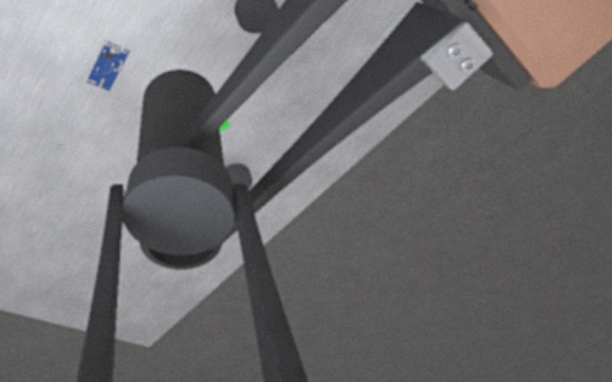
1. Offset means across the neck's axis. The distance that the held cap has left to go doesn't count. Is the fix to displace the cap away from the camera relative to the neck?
Yes

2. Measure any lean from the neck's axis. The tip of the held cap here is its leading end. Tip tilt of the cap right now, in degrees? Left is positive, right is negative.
-4°

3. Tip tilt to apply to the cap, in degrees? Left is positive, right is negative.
+4°
